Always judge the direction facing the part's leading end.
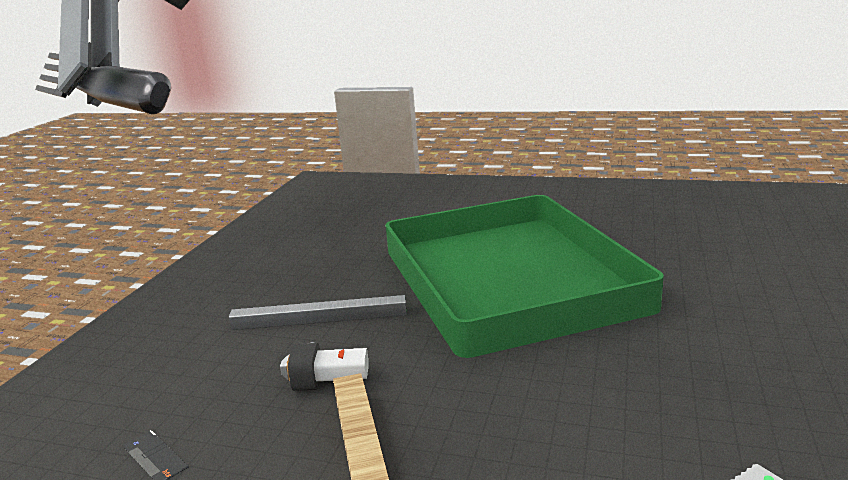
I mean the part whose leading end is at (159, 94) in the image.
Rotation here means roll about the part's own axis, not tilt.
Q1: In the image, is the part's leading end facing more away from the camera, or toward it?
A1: Toward
